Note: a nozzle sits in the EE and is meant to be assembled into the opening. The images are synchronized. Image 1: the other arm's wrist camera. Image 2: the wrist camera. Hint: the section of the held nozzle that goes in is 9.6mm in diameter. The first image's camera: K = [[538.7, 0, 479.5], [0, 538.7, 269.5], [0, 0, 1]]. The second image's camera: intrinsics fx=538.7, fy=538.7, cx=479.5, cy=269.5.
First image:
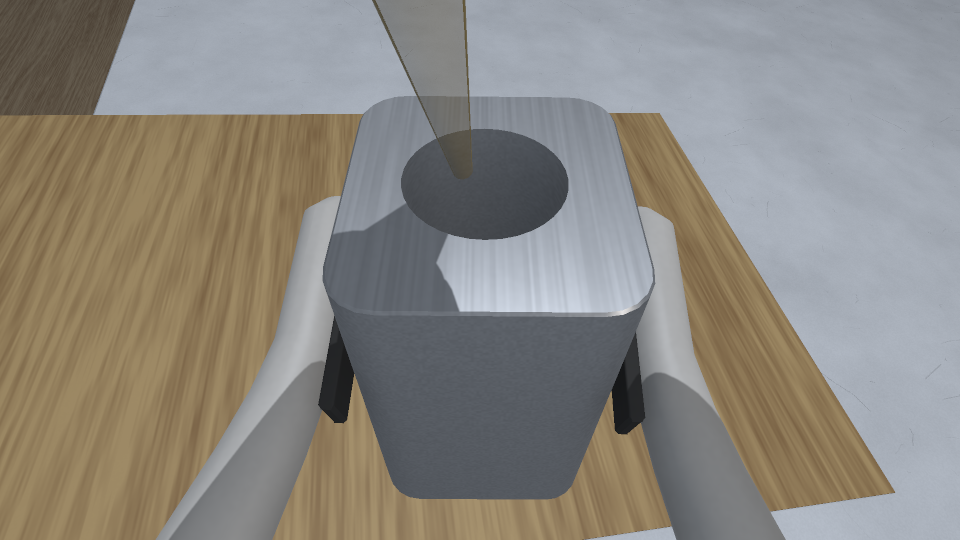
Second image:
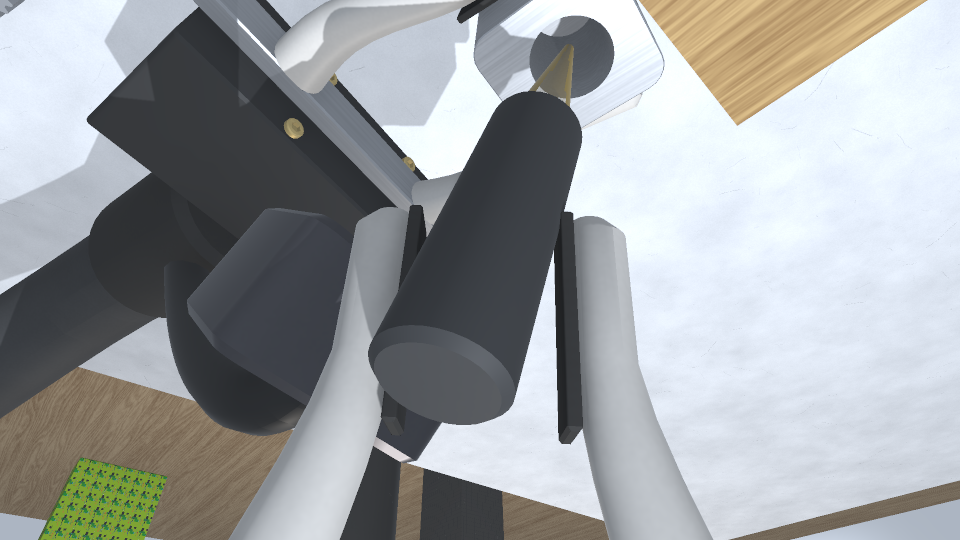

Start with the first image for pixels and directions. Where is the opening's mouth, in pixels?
[484, 178]

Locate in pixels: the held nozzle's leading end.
[462, 171]

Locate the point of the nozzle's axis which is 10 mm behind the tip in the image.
[443, 91]

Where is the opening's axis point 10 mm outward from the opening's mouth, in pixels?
[486, 85]

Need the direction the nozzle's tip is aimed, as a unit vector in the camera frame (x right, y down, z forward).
[0.13, 0.49, 0.86]

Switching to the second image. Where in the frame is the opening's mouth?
[571, 59]

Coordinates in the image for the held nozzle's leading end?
[568, 49]

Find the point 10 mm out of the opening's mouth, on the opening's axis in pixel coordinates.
[575, 82]

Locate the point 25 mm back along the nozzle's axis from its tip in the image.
[545, 109]

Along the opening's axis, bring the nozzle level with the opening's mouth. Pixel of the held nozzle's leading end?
[568, 48]

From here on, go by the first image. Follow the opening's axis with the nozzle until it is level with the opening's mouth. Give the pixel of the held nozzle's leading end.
[462, 174]

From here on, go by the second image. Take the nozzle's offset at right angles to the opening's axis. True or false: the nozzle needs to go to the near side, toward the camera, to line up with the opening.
False

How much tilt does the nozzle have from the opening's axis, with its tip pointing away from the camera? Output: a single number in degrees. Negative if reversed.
4.2

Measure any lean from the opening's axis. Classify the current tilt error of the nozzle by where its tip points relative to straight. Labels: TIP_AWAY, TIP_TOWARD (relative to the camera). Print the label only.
TIP_AWAY

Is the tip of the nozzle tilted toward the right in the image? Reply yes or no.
yes
